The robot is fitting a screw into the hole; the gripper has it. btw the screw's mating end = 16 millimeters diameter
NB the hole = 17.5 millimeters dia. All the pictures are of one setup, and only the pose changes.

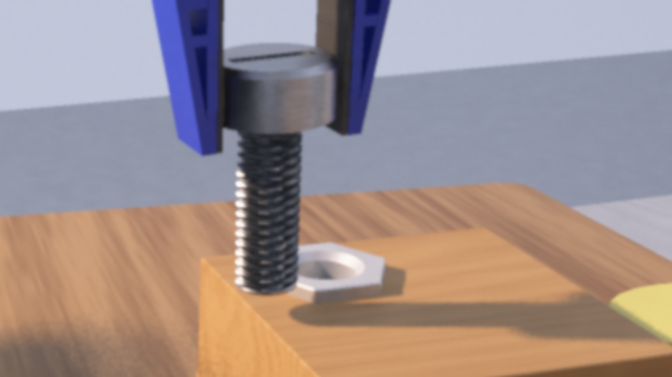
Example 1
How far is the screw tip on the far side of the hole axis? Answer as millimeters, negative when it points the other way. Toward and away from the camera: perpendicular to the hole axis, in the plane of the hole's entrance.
-27
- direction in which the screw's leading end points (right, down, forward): [0.05, 0.90, 0.44]
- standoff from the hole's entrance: 4 mm

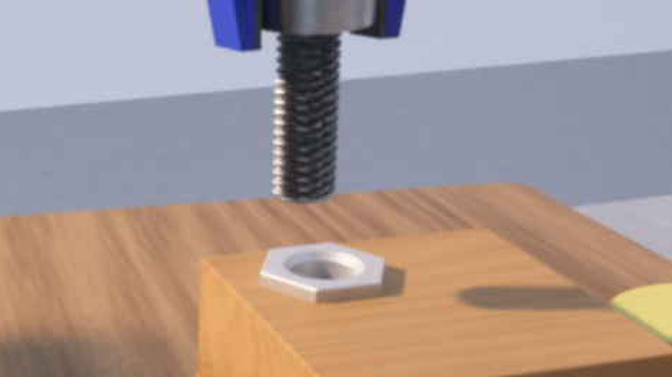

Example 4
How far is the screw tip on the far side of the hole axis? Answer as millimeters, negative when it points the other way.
-16
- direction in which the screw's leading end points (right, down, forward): [0.05, 0.90, 0.44]
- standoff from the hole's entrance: 25 mm

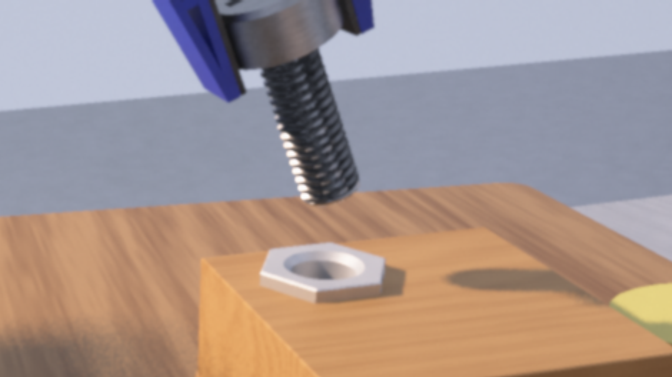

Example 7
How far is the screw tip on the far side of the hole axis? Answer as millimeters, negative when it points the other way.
-2
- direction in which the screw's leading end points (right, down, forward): [0.37, 0.79, 0.49]
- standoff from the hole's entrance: 21 mm

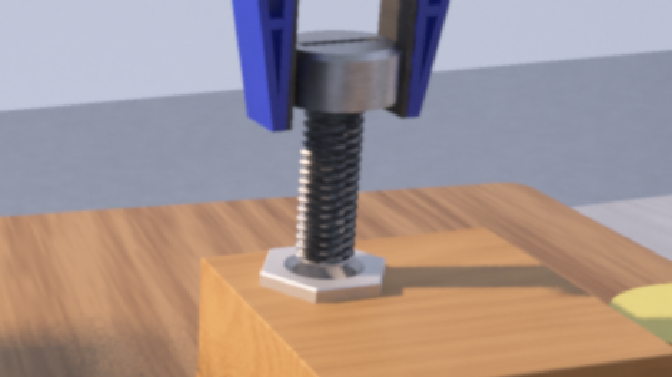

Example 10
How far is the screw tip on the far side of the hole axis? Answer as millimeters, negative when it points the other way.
0
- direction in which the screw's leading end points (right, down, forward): [0.02, 0.90, 0.43]
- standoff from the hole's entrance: 2 mm

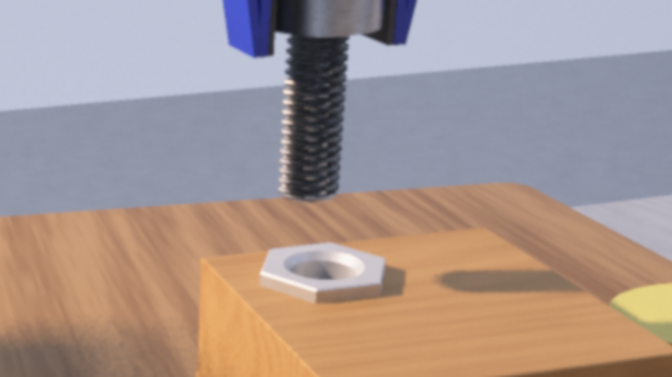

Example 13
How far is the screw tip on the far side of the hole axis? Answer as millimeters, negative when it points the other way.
-4
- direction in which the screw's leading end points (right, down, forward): [0.02, 0.90, 0.43]
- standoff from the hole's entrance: 21 mm

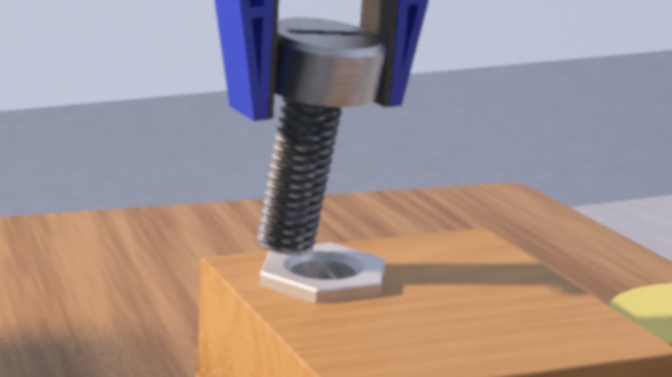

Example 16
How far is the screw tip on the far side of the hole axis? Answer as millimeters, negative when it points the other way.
1
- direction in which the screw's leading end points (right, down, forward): [-0.10, 0.87, 0.48]
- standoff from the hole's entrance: 5 mm

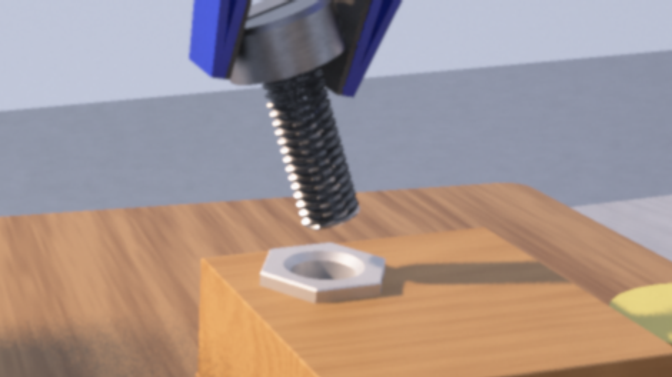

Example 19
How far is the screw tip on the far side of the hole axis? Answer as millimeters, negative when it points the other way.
2
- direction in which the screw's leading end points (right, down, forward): [0.33, 0.86, 0.38]
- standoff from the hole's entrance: 13 mm

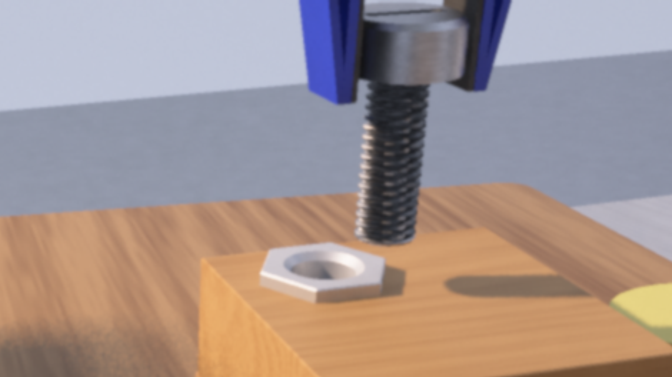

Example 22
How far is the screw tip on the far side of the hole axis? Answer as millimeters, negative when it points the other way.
-4
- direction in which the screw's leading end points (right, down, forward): [0.01, 0.91, 0.42]
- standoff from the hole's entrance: 10 mm
